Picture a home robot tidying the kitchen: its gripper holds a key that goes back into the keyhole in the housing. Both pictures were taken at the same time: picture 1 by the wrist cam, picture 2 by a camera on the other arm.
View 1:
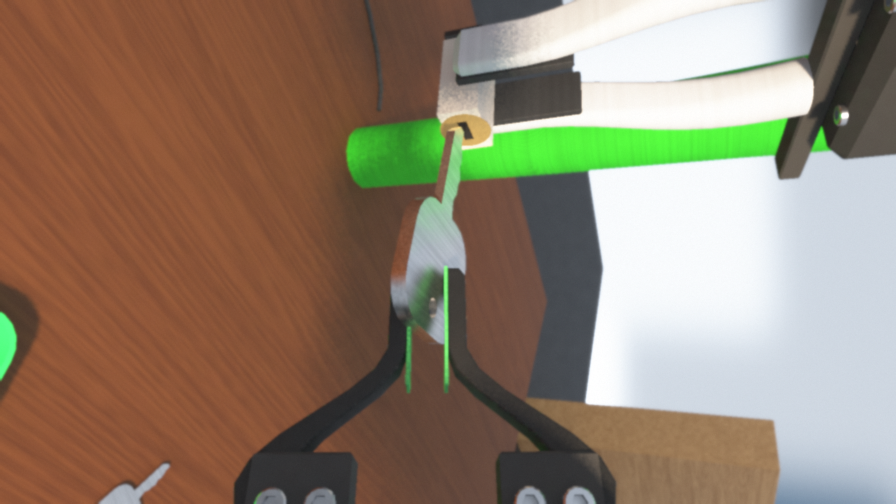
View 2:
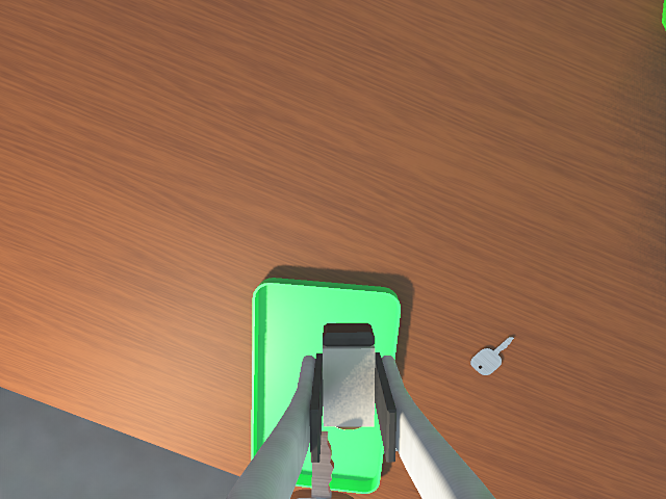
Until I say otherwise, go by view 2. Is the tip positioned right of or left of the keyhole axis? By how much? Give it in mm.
left, 8 mm
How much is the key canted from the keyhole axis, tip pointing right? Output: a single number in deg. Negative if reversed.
2.3
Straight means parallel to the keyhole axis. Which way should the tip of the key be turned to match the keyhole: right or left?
Left
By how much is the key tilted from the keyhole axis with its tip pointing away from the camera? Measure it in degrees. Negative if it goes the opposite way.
-4.6
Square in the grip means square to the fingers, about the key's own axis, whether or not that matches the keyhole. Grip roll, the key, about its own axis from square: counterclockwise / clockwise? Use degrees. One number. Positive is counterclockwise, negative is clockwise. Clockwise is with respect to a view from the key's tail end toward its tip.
22.3
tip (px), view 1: (458, 130)
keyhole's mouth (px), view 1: (465, 130)
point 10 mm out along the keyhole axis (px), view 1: (463, 163)
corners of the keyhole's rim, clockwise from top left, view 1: (456, 122), (466, 121), (474, 138), (465, 139)
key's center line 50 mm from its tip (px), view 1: (422, 327)
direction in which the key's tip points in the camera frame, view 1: [0.15, -0.89, 0.43]
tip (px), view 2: (324, 433)
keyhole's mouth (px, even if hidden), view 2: (348, 415)
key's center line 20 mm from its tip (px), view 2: (322, 485)
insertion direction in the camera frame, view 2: [-0.01, -0.99, -0.14]
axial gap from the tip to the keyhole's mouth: 6 mm
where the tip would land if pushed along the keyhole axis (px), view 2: (324, 417)
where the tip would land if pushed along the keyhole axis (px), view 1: (459, 111)
